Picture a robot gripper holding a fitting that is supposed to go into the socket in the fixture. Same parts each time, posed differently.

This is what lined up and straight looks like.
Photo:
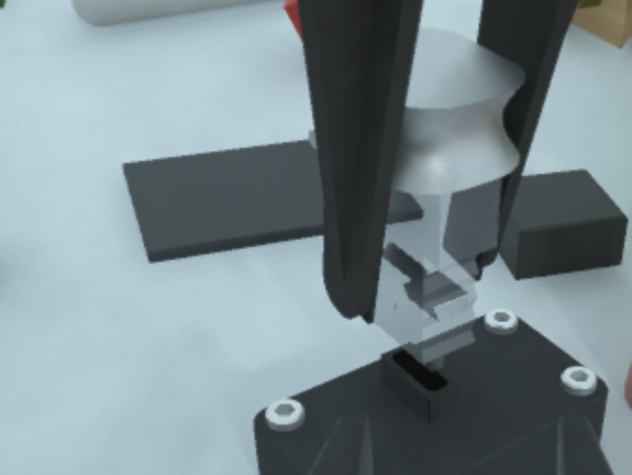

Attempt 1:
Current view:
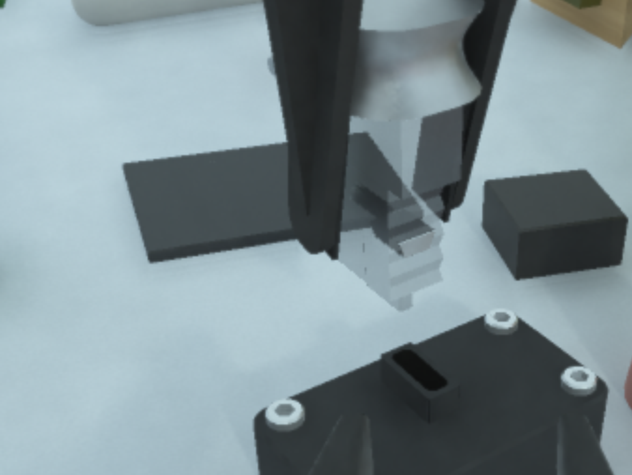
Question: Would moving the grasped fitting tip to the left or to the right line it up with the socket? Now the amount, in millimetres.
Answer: 5.5 mm right

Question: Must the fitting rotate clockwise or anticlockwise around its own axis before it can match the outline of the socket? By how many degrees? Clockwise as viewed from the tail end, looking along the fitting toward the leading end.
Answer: 1° clockwise

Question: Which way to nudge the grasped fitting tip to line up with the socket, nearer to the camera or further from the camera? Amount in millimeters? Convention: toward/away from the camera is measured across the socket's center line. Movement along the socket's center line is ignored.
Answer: 6.9 mm nearer

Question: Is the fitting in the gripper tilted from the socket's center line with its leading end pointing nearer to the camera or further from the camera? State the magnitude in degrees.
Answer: 0°

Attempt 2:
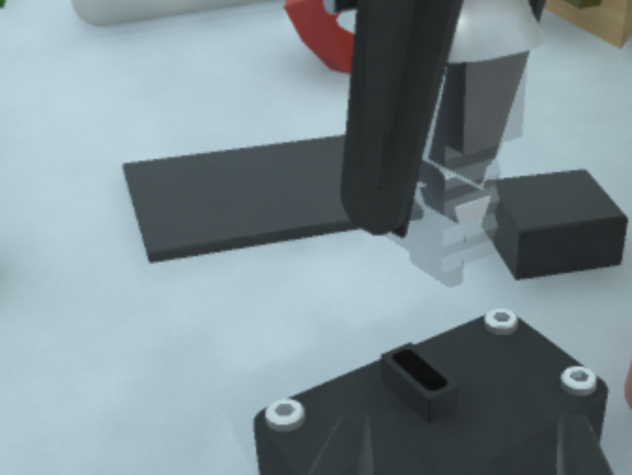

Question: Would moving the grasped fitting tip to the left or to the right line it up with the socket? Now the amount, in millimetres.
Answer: 2.5 mm left

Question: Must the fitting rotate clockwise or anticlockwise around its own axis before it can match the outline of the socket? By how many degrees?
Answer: 2° clockwise

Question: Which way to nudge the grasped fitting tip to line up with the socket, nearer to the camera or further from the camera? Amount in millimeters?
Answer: 1.1 mm further

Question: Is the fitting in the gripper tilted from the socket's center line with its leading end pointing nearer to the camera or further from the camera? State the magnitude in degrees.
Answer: 4° nearer

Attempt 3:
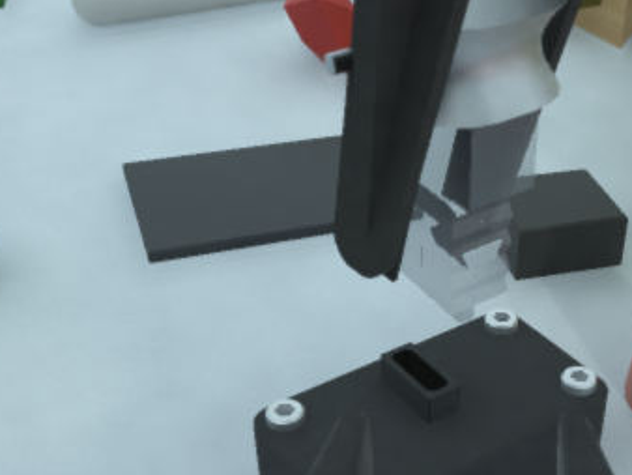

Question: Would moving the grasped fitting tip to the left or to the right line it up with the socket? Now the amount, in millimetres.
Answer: 4.6 mm left

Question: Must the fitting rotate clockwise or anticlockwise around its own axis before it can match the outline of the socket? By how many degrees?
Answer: 1° anticlockwise

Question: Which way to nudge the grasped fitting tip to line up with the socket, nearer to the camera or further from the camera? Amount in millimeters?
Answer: 6.3 mm further

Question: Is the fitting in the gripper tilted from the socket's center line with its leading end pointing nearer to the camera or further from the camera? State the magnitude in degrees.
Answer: 4° further

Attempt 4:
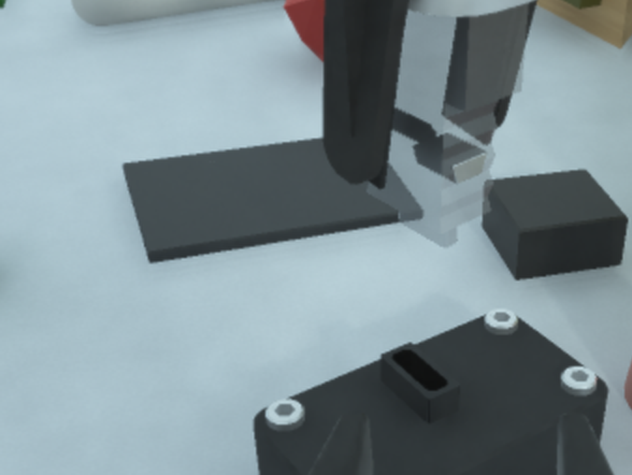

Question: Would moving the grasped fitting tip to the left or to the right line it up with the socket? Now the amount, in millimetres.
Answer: 1.0 mm left

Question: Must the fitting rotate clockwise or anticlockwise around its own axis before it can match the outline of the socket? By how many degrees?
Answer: 7° clockwise

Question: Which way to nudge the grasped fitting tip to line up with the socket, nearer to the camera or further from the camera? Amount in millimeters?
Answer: 1.4 mm further

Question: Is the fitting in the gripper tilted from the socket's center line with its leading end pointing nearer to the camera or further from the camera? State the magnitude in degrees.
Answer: 0°

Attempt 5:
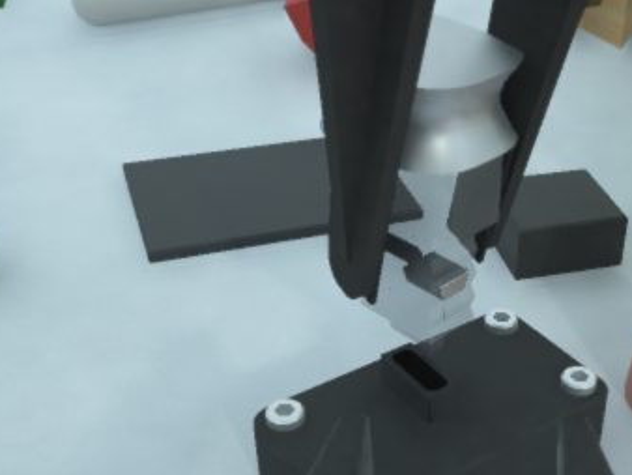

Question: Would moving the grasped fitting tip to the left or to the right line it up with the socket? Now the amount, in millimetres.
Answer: 0.6 mm right

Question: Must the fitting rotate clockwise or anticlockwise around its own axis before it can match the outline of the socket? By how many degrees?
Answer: 11° clockwise

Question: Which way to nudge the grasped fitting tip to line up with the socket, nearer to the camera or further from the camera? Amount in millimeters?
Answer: 3.4 mm nearer

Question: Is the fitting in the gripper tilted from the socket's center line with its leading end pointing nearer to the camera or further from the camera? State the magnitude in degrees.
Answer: 0°

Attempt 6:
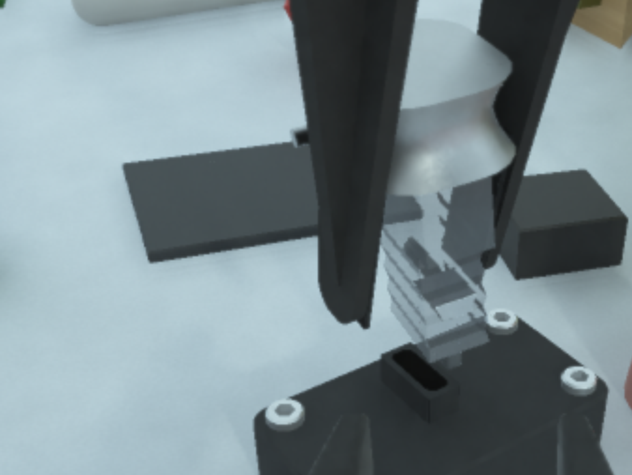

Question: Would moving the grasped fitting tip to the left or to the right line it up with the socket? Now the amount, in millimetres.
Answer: 3.8 mm left

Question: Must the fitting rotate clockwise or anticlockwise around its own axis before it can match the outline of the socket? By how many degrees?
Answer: 12° anticlockwise

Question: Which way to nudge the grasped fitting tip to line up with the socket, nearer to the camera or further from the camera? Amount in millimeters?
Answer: 1.5 mm further

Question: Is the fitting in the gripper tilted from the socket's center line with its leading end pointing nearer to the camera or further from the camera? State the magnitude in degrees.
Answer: 2° further
